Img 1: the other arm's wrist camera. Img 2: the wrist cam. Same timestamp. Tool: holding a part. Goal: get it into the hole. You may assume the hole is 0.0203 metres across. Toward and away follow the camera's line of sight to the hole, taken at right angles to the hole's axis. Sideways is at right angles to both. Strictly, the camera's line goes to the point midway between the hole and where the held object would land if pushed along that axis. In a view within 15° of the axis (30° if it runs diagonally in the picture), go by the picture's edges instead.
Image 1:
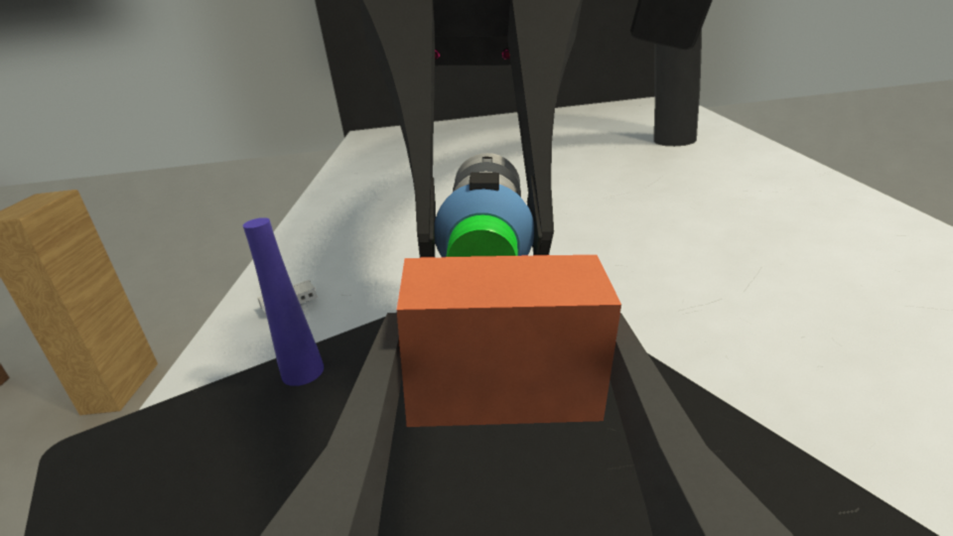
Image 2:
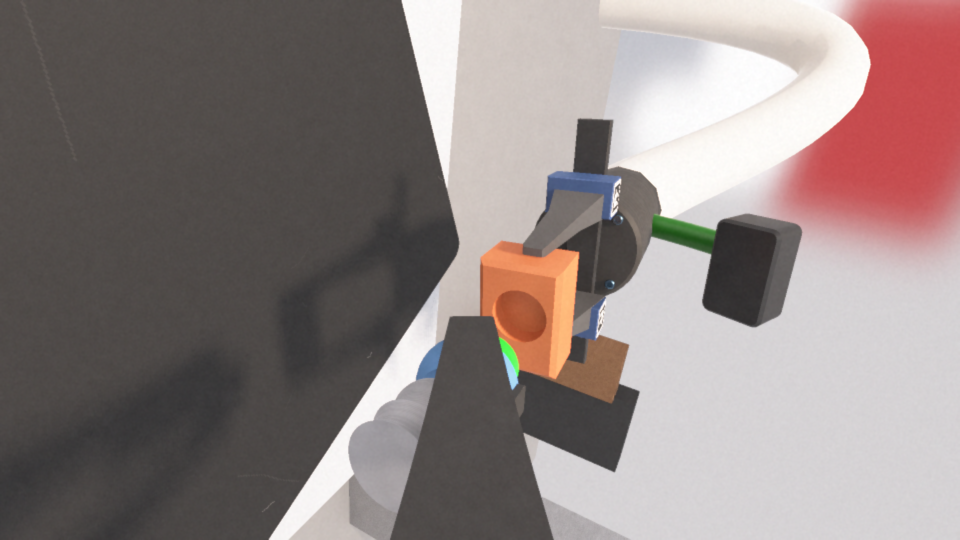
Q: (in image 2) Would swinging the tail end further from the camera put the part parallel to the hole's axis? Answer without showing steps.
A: Yes
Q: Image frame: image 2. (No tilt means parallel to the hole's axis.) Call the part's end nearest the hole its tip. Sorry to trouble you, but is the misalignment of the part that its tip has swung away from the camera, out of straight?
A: Yes
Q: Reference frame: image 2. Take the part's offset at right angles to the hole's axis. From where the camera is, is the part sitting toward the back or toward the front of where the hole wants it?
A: back
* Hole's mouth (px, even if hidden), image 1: (507, 305)
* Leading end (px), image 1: (481, 260)
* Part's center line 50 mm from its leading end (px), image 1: (486, 191)
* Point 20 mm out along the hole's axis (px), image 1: (501, 263)
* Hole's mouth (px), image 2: (518, 316)
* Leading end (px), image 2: (490, 361)
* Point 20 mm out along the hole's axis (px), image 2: (497, 343)
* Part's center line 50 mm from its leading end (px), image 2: (406, 452)
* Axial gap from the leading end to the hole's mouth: 23 mm
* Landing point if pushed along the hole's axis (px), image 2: (516, 328)
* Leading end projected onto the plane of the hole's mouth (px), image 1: (486, 308)
